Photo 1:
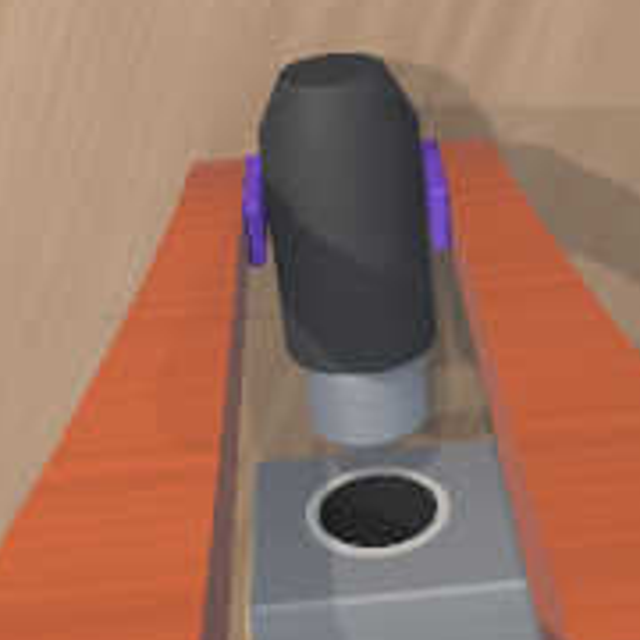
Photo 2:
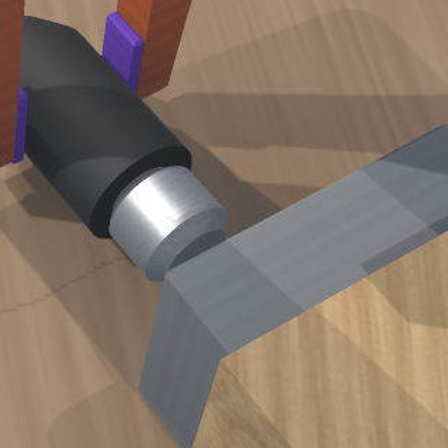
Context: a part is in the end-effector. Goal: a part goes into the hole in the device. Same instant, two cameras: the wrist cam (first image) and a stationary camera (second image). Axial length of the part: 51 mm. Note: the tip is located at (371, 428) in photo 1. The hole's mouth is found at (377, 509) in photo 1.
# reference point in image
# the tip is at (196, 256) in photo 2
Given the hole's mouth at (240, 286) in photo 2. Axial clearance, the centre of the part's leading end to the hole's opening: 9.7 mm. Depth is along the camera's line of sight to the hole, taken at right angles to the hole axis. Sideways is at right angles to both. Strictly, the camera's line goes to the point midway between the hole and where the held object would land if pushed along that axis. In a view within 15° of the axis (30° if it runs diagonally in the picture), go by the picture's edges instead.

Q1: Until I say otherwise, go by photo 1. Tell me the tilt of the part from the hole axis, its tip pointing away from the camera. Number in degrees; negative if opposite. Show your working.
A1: Tip at (371, 428)
50 mm back along its center line: (332, 73)
If it were straight, that would be at (342, 75)
The difference has a component of 2.7 px further from the camera
At about 2.73 px/mm, that's 2.7 / 2.73 = 1.0 mm
Its rear end leans asin(1.0 / 50) = 1° that way, so its tip points nearer to the camera
Answer: -1

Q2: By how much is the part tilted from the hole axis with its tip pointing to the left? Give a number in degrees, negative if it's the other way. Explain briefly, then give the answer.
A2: Tip at (371, 428)
50 mm back along its center line: (332, 73)
If it were straight, that would be at (342, 75)
The difference has a component of 9.8 px to the left
At about 8.34 px/mm, that's 9.8 / 8.34 = 1.2 mm
Its rear end leans asin(1.2 / 50) = 1° that way, so its tip points to the right
Answer: -1

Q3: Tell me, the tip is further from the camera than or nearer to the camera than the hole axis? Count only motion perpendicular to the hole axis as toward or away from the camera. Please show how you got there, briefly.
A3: Photo 1: tip at (371, 428), hole at (377, 509)
Photo 2: tip at (196, 256), hole at (240, 286)
Let g be the gap along the axis, d the offset away from photo 1's camera, and s the offset to the right in photo 1
s ≈ 0.1 mm
In photo 1 it looks 10.7 mm out along the axis: 0.8 g + 0.6 d = 10.7
In photo 2 it looks 7.7 mm out along the axis: 0.94 g - 0.3 d - 0.16 s = 7.7
Solving: g = 9.8 mm, d = 4.8 mm
Answer: further
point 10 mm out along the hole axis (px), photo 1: (372, 447)
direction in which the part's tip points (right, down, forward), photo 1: [0.09, 0.92, 0.38]
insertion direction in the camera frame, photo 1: [0.06, 0.91, 0.40]
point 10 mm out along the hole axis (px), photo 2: (199, 237)
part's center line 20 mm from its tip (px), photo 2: (118, 167)
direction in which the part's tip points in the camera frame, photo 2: [0.55, 0.68, -0.49]
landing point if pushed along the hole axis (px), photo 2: (235, 303)
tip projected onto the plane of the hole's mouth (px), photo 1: (376, 488)

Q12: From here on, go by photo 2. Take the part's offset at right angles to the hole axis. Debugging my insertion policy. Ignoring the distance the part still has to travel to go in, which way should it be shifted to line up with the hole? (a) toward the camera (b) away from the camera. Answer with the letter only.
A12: a
